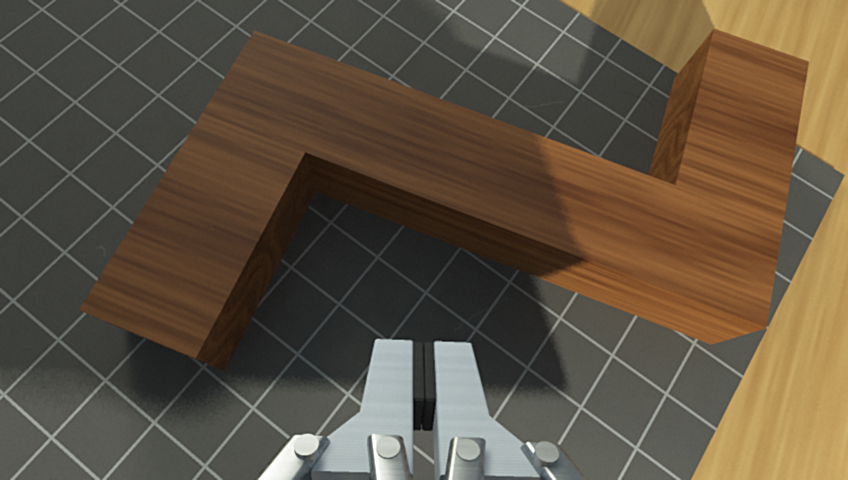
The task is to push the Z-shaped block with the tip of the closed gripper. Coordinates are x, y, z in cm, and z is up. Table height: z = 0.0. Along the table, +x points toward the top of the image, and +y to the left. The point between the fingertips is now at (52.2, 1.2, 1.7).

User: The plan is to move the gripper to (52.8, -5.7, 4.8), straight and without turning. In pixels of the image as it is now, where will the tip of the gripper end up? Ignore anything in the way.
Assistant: (774, 308)

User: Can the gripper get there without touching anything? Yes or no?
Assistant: Yes
